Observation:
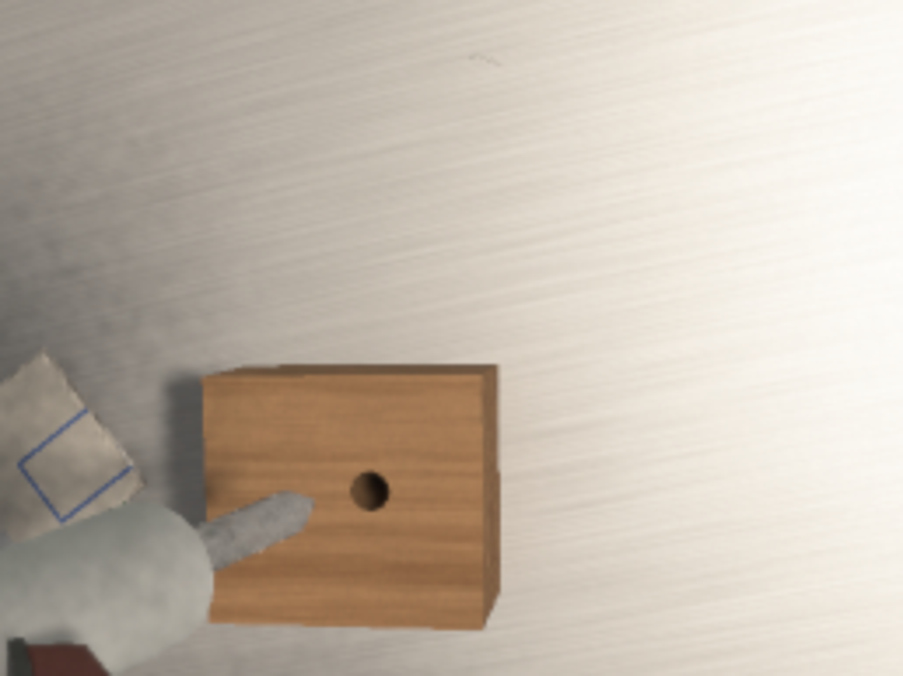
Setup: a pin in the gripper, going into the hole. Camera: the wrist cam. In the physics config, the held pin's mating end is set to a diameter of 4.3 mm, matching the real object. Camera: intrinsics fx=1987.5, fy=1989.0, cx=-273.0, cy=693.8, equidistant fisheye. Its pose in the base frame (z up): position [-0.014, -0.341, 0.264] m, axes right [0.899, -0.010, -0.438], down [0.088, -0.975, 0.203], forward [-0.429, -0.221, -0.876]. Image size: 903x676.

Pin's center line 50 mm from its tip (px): [70, 609]
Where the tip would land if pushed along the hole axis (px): [367, 463]

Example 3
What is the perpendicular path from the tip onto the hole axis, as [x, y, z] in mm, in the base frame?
[0.4, -3.3, 0.0]
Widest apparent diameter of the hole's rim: 40 px
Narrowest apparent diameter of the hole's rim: 38 px

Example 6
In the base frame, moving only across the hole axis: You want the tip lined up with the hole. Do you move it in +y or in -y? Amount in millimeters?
-y, 3 mm

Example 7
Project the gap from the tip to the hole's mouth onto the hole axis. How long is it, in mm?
Can't tell exactly from nearly end-on: roughly 35 to 60 mm. A look from the side would settle it.
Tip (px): [312, 501]
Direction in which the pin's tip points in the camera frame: [0.62, -0.25, 0.75]
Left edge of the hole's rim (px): [350, 489]

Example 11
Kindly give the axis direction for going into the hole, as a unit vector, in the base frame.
[0.00, 0.00, -1.00]

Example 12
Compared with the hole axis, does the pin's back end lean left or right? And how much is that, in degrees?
Left, 12 deg

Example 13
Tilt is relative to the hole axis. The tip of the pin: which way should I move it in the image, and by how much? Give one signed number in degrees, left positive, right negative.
12°

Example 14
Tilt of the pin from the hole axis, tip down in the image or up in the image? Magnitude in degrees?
Up, 4 deg

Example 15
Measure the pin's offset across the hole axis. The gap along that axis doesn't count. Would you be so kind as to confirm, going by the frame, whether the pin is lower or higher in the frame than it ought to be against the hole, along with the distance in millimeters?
Higher, 3 mm

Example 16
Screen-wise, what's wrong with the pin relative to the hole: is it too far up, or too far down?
It's too far up on the screen.
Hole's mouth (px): [370, 491]

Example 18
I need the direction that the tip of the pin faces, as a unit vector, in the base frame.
[0.22, 0.07, -0.97]
